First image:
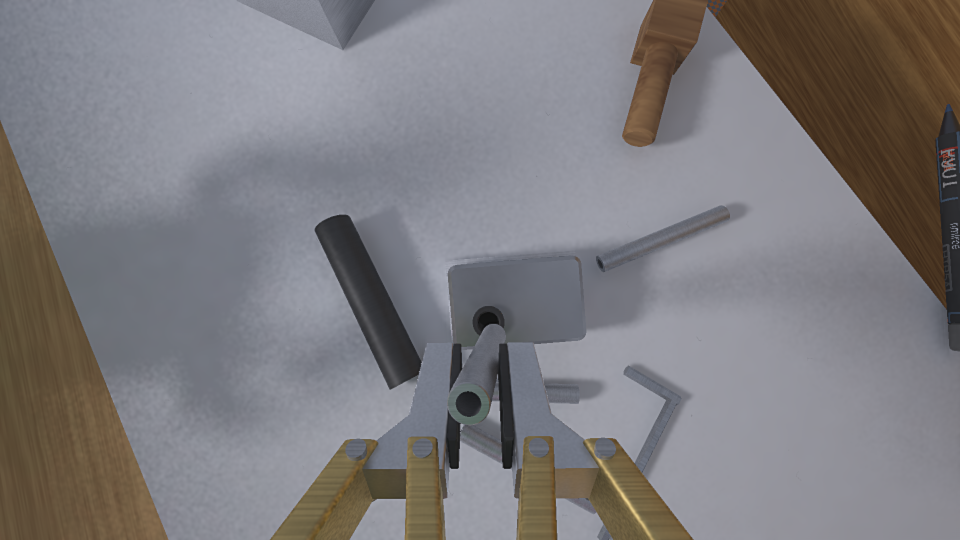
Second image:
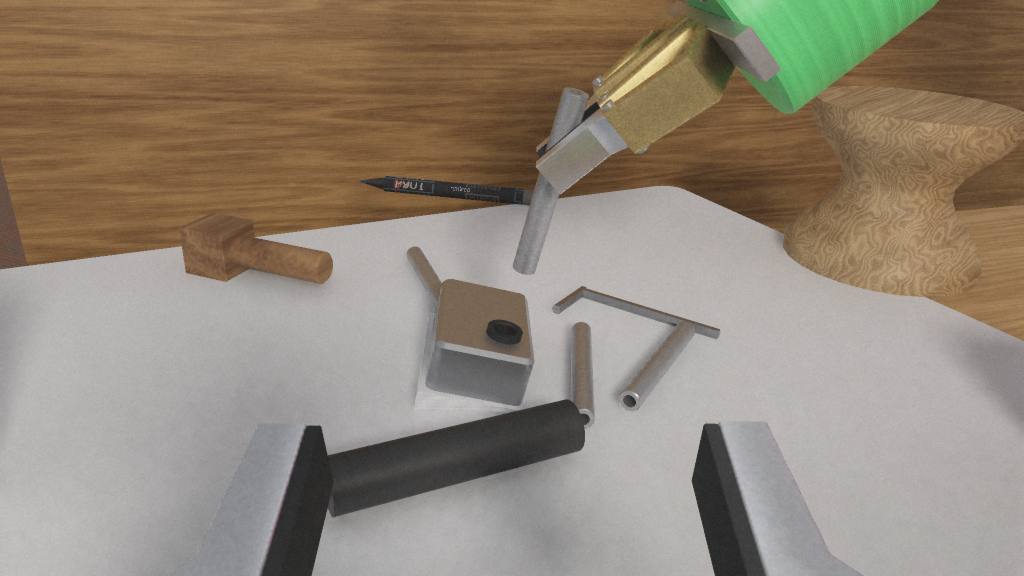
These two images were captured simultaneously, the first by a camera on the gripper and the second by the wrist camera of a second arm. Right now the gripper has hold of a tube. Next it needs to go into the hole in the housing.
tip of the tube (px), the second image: (524, 268)
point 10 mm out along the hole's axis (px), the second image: (510, 309)
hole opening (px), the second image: (505, 328)
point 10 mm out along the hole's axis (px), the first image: (489, 326)
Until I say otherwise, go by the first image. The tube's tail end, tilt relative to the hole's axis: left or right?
left
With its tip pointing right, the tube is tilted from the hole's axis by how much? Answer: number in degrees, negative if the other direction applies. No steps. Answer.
+6
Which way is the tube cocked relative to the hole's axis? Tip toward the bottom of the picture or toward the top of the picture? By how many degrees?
0°
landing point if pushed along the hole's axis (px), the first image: (491, 324)
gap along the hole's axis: 29.6 mm
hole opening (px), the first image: (488, 322)
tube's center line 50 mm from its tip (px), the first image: (481, 368)
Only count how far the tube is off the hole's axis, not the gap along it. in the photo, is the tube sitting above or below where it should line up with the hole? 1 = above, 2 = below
2
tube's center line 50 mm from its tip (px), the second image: (555, 162)
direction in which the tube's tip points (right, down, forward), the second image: [-0.24, 0.83, 0.50]
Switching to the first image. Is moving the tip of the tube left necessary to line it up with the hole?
yes
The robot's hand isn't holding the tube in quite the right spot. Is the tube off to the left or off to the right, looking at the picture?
It's off to the right.
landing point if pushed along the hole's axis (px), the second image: (507, 327)
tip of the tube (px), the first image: (493, 335)
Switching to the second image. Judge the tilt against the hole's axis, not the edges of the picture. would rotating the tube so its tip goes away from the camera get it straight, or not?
no
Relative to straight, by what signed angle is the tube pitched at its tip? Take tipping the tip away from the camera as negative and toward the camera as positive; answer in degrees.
-6°
